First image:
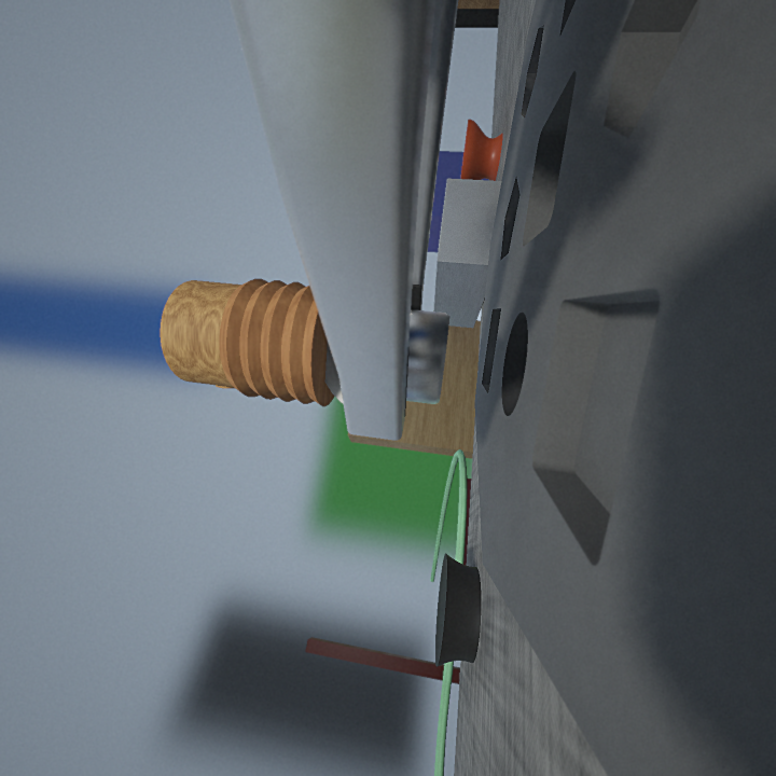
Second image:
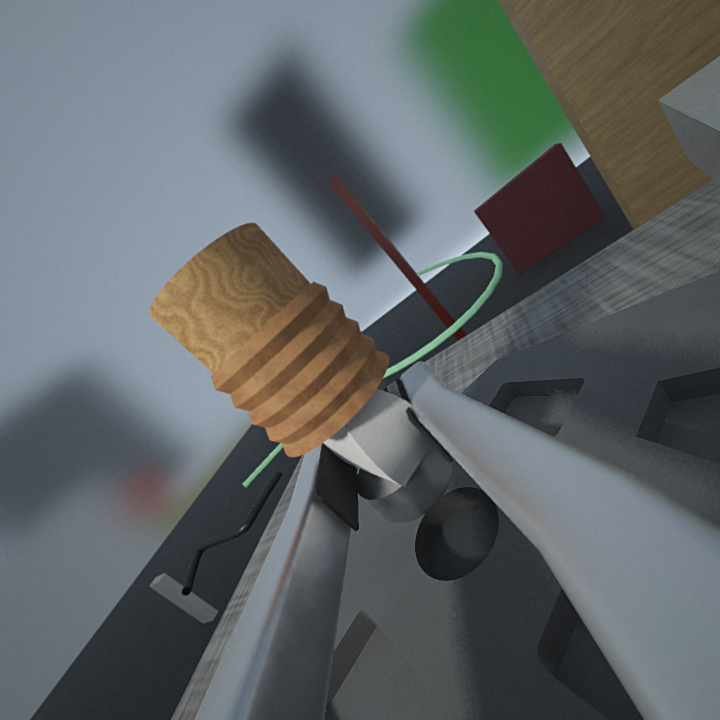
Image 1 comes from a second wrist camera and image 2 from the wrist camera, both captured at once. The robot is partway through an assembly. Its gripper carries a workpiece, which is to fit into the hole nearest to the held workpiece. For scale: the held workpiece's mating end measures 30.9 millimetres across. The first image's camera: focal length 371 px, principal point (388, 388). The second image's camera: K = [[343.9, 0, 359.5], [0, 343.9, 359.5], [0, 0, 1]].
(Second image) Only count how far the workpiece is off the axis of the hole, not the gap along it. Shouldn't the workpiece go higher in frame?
No
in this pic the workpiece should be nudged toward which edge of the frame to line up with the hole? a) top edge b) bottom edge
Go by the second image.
b
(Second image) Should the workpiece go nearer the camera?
Yes
